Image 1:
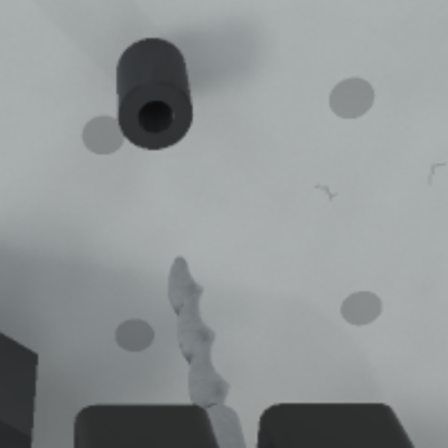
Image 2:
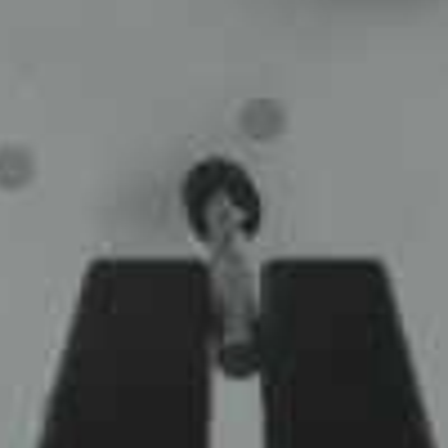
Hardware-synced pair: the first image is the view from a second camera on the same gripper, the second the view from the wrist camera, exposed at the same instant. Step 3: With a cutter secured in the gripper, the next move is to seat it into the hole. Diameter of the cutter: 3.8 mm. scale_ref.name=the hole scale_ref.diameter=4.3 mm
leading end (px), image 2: (225, 207)
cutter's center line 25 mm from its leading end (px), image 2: (231, 267)
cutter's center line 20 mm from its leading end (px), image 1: (204, 368)
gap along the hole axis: 28.3 mm
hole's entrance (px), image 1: (155, 117)
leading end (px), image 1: (181, 271)
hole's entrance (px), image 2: (225, 212)
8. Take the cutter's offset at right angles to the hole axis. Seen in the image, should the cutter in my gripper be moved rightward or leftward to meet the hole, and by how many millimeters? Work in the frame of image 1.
Leftward, 1.2 mm
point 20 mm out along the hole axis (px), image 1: (162, 189)
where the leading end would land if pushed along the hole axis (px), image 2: (208, 167)
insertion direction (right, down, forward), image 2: [-0.08, -0.14, 0.99]
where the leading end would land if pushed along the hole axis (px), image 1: (169, 159)
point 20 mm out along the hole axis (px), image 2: (238, 244)
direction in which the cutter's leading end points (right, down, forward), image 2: [-0.03, -0.19, 0.98]
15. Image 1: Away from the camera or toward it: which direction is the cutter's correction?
Toward the camera.
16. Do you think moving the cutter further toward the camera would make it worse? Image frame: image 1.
No
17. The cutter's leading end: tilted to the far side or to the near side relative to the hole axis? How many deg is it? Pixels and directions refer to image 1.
far side, 2°
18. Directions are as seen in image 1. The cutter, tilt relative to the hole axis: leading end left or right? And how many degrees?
left, 3°
